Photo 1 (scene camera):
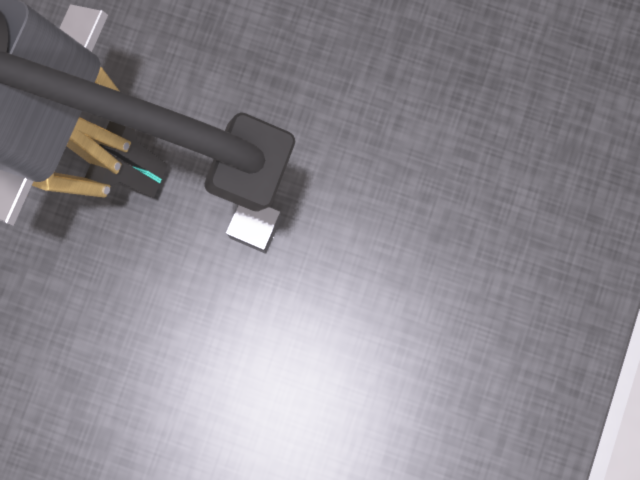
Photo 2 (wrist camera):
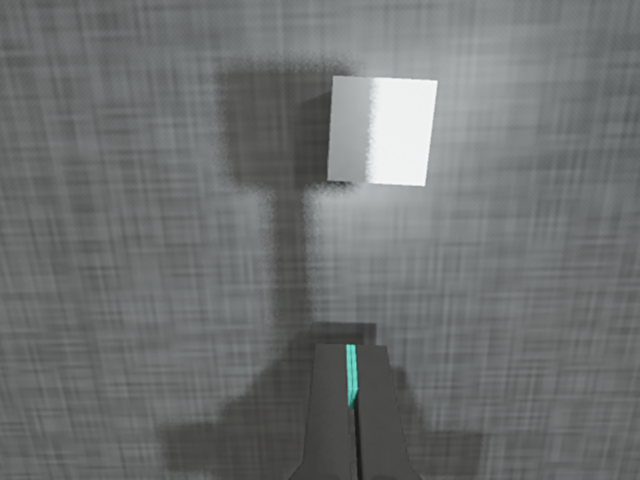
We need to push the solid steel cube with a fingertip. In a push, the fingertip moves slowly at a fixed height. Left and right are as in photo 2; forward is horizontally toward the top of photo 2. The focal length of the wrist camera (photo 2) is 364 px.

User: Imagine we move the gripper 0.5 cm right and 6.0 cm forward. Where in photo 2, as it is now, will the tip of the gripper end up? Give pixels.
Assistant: (369, 167)

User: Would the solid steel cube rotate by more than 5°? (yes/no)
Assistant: no

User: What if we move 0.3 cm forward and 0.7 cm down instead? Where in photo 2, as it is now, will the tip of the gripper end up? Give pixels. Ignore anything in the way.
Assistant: (347, 336)
